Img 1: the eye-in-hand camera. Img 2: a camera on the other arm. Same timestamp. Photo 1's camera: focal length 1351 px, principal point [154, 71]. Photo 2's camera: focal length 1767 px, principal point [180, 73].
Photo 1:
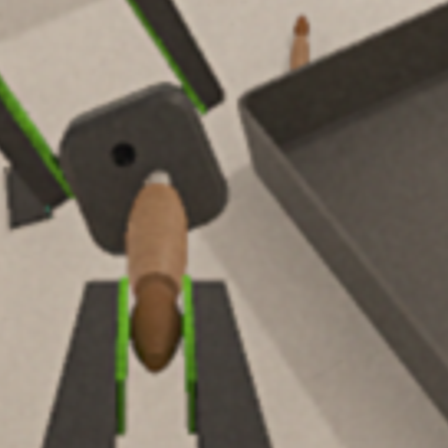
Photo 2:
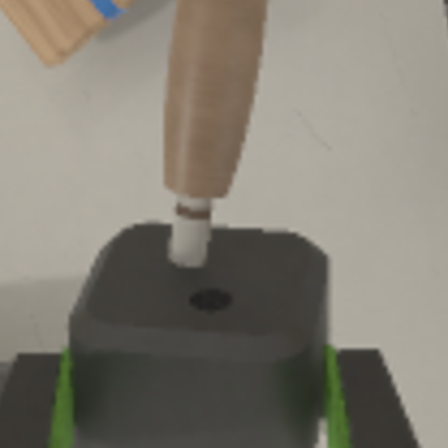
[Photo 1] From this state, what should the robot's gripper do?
Swing the held insert's rear end 15 degrees toward the top of the picture, pivoting on its leading end. Shift the held insert 5.8 mm to the left and 4.5 mm toward the top of the picture. Then guide it straight in.

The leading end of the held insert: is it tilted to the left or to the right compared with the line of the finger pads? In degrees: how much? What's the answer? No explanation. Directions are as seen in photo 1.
right, 1 degree
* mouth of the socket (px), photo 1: [123, 154]
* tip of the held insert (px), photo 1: [158, 181]
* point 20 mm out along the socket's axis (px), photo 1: [122, 173]
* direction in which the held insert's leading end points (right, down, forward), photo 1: [0.01, -0.34, 0.94]
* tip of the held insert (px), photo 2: [186, 260]
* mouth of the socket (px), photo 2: [211, 300]
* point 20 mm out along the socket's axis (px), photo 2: [206, 118]
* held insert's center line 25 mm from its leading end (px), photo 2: [219, 24]
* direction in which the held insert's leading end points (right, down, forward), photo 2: [-0.13, 0.97, 0.21]
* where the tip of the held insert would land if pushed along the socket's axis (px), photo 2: [186, 265]
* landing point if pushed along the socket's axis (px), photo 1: [158, 181]
